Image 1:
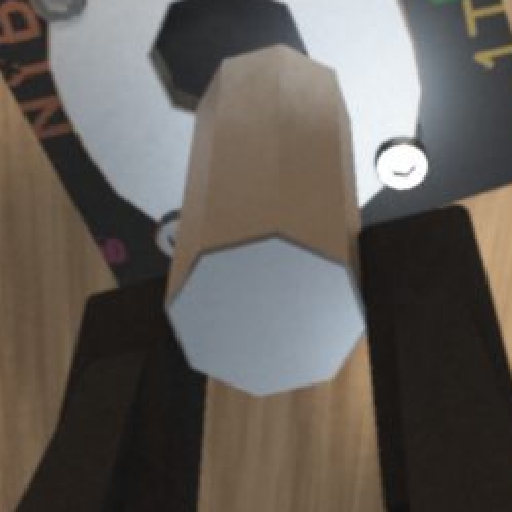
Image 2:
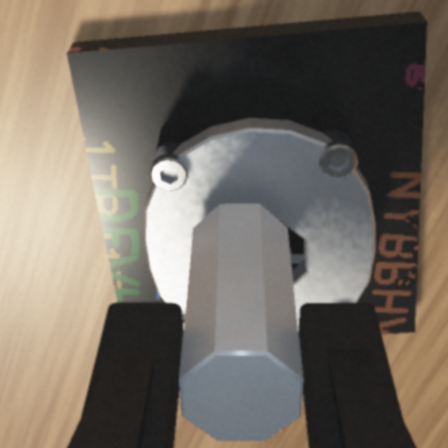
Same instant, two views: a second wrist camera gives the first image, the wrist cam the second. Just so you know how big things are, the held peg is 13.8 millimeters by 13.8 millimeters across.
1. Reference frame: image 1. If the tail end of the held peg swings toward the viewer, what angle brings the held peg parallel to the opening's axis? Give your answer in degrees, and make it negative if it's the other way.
0
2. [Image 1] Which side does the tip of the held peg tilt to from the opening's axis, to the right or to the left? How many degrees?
0 degrees
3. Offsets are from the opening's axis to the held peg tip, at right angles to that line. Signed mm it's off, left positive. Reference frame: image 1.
-5 mm
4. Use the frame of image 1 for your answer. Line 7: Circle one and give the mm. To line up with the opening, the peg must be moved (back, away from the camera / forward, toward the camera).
Forward, toward the camera, 4 mm
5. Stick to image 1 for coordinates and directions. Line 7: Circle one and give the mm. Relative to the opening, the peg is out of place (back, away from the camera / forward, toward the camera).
Back, away from the camera, 4 mm
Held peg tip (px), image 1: [274, 112]
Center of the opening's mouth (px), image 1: [228, 57]
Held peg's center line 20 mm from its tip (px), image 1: [270, 226]
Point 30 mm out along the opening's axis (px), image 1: [207, 227]
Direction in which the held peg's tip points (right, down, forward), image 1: [0.04, -0.45, 0.89]
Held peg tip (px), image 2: [240, 242]
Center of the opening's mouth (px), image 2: [259, 259]
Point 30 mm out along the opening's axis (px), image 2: [266, 400]
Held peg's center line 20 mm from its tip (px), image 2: [240, 330]
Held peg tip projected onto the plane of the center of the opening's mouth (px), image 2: [239, 230]
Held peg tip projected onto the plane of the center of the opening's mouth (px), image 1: [274, 96]
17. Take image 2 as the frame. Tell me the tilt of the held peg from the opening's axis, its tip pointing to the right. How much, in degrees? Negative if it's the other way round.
0
